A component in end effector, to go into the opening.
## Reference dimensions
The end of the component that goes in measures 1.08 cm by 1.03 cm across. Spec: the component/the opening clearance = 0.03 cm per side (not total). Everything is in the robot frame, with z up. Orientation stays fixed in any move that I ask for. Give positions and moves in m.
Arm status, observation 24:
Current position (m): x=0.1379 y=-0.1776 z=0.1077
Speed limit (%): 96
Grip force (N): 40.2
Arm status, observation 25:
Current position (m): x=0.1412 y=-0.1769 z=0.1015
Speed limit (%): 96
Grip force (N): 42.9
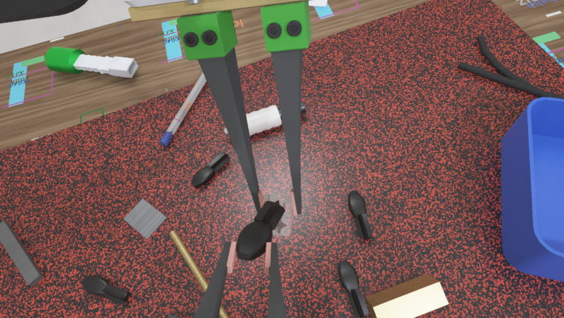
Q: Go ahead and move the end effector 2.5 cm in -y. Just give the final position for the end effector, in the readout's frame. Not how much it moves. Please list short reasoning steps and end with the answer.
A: Now at x=0.1412 y=-0.1769 z=0.1015
Move by x=0.0000 y=-0.0250 z=0.0000
x: 0.1412 + 0.0000 = 0.1412
y: -0.1769 - 0.0250 = -0.2019
z: 0.1015 + 0.0000 = 0.1015
=> x=0.1412 y=-0.2019 z=0.1015
